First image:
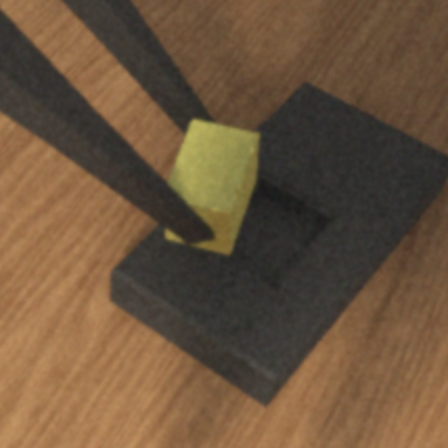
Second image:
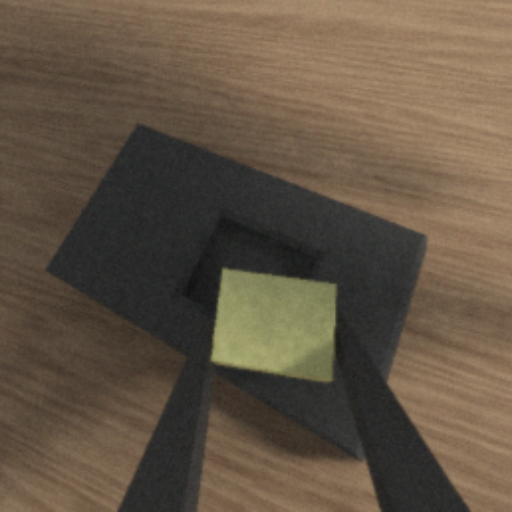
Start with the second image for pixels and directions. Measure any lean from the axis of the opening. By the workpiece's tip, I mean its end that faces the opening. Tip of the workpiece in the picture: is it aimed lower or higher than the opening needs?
higher

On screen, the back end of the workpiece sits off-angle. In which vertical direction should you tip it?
Up

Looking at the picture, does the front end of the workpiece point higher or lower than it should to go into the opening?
higher

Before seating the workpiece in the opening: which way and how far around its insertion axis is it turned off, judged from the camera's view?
counterclockwise 19°

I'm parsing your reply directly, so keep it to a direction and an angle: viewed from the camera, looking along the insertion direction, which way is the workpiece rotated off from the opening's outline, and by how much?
counterclockwise 19°

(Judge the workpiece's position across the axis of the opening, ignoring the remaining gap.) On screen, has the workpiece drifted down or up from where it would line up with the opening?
Down

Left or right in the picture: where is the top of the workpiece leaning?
Right

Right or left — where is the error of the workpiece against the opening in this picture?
Right

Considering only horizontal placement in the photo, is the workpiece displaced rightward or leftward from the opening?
It's displaced rightward.

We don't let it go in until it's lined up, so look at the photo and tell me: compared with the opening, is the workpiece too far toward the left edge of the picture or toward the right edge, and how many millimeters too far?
Toward the right edge, 10.1 mm

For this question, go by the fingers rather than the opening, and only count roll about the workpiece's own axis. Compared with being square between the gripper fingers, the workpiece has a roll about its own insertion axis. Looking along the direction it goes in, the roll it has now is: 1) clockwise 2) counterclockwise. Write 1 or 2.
1
